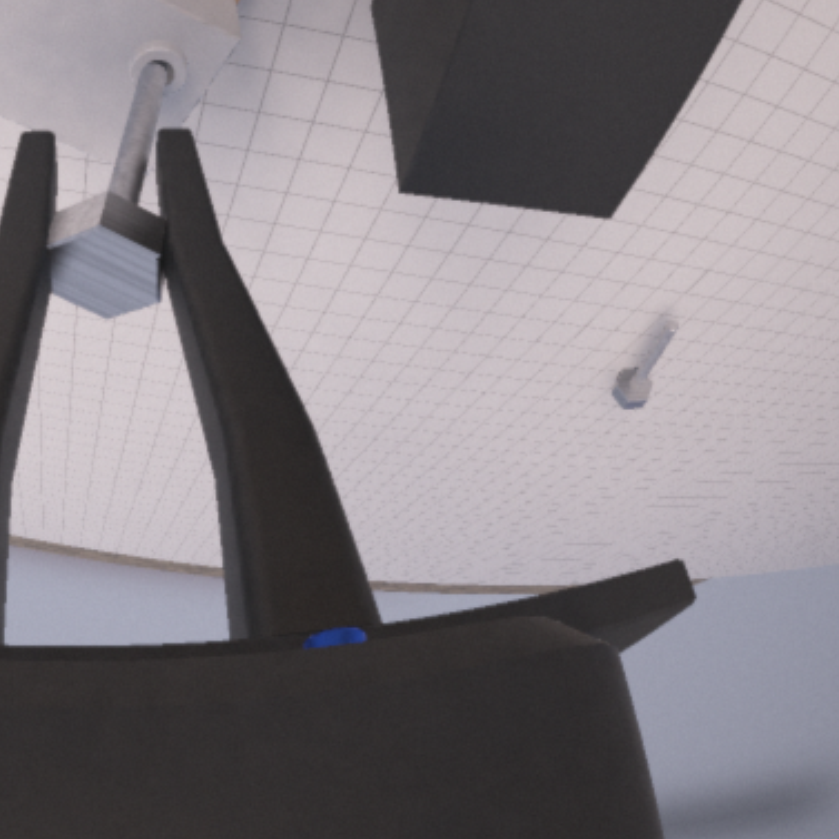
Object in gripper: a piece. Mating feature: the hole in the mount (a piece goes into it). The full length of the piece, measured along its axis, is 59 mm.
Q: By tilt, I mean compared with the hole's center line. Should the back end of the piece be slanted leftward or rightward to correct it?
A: It should be slanted rightward.
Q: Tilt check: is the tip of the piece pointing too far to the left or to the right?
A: right
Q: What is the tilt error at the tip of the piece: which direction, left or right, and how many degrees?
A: Right, 6°
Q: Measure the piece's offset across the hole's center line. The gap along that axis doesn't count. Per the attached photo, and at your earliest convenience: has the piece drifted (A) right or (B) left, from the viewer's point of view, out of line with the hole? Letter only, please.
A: B
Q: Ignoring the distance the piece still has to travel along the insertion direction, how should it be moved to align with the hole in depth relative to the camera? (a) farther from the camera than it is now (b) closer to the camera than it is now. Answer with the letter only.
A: a
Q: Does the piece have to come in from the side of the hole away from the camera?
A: No
